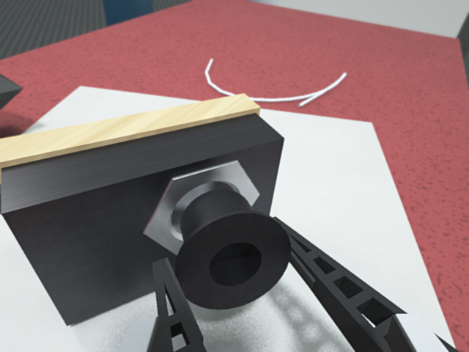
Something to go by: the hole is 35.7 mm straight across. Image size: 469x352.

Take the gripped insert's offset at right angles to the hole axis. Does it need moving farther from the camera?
Yes.
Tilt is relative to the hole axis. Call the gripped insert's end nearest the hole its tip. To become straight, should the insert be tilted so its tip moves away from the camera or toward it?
It should be tilted so its tip moves toward the camera.
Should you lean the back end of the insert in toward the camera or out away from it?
away
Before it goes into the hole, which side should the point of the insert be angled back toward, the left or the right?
It should be angled back toward the left.
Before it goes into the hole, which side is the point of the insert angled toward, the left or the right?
It's angled toward the right.
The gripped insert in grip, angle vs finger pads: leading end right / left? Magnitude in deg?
right, 12.1°
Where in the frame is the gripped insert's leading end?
(217, 221)
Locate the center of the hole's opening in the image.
(206, 212)
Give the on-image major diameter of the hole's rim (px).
72 px
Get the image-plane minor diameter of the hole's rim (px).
45 px
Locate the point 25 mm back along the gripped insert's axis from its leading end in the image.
(232, 256)
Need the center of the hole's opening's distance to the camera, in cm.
16.2 cm
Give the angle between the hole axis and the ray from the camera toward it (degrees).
51.6°
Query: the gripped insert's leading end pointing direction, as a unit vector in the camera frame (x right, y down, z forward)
[-0.29, -0.43, 0.86]
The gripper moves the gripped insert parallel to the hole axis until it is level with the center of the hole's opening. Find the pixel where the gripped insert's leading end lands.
(206, 205)
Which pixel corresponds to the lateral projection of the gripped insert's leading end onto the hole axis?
(217, 229)
